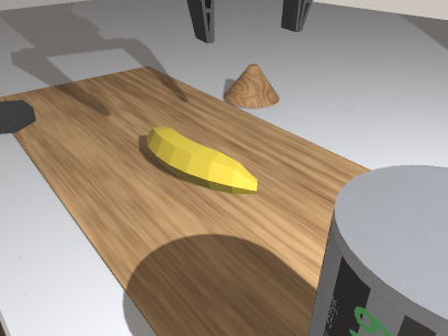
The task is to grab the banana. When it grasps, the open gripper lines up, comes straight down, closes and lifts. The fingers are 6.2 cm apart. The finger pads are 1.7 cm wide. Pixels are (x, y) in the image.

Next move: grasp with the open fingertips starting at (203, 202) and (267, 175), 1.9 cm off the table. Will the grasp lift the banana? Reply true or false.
false
